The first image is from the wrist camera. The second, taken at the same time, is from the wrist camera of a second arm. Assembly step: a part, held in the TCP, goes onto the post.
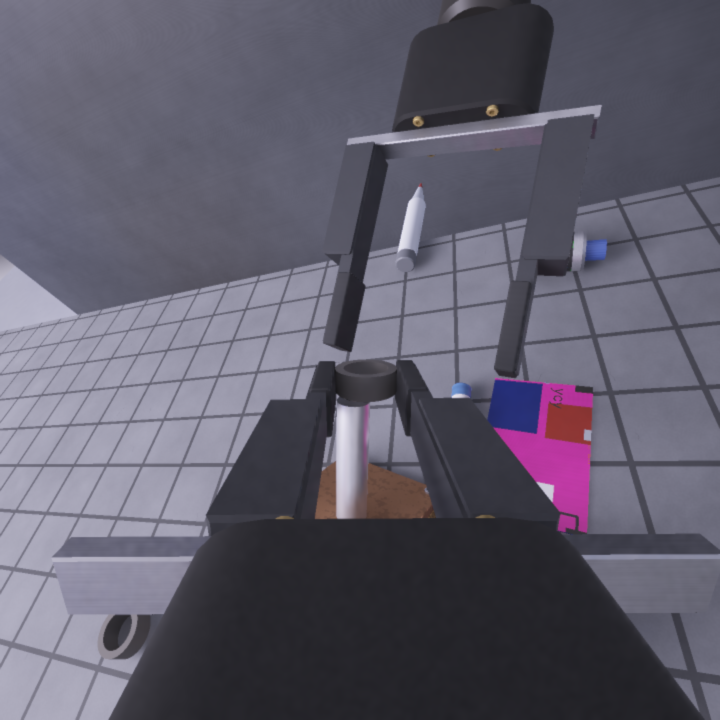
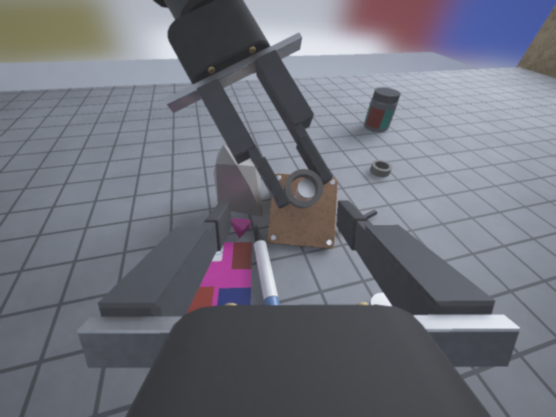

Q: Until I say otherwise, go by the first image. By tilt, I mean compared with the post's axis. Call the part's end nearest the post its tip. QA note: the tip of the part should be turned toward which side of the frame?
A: Left
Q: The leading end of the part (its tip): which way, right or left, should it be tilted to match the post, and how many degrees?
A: Left, 2°
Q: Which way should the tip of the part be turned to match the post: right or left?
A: Left
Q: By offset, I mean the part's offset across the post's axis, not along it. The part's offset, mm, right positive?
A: 5.5 mm
